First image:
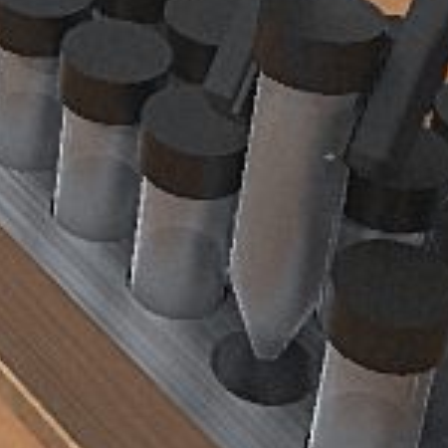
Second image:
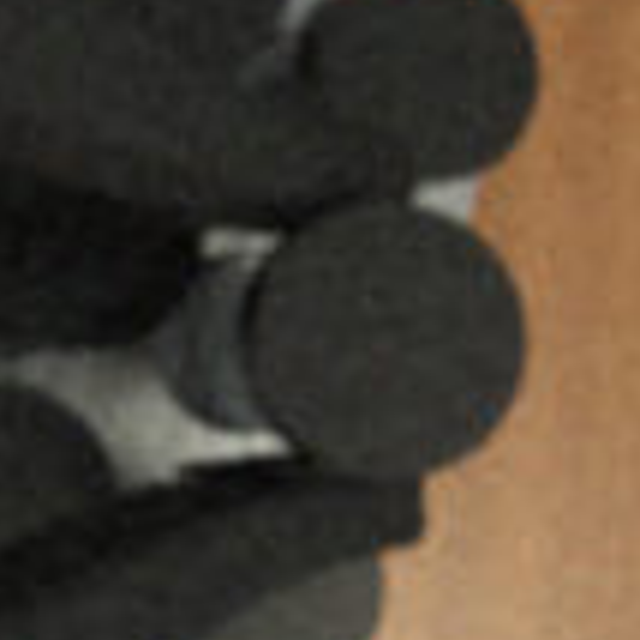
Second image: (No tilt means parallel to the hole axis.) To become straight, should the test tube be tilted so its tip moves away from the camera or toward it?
It should be tilted so its tip moves toward the camera.
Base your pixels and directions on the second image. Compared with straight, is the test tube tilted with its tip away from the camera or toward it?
It's tilted with its tip away from the camera.
